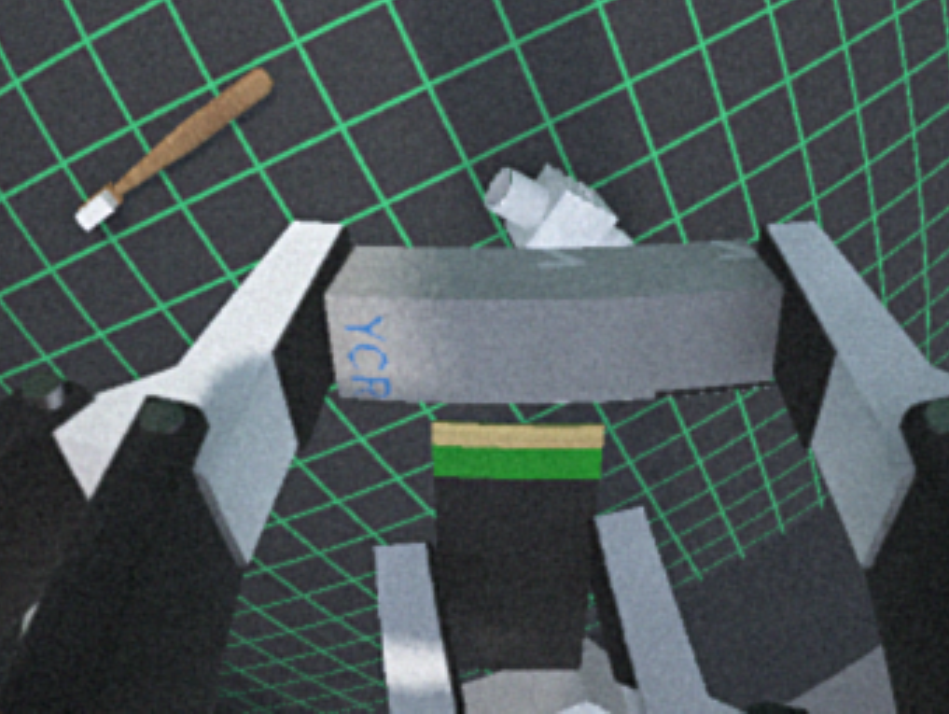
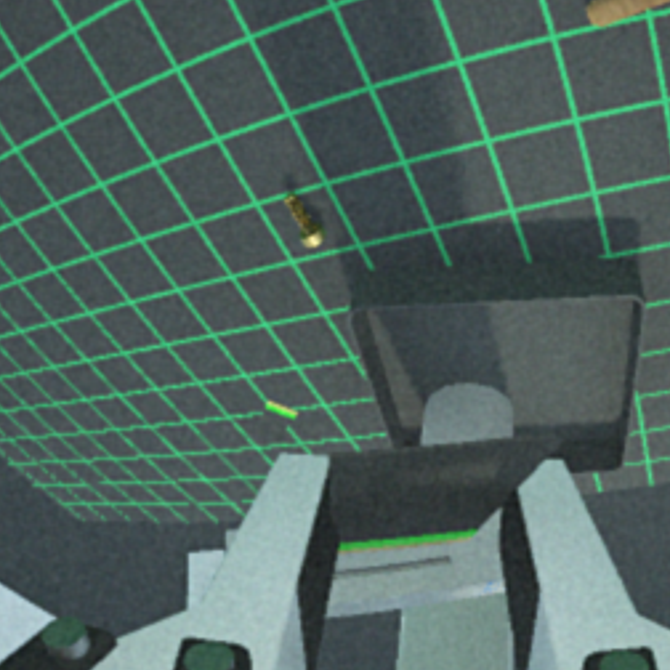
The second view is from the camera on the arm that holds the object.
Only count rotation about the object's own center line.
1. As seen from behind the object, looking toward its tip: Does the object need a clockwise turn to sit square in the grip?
Yes

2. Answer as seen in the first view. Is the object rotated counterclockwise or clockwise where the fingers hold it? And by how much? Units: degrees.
9° clockwise

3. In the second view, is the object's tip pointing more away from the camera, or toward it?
Away

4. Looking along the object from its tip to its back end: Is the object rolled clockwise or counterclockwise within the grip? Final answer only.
Clockwise
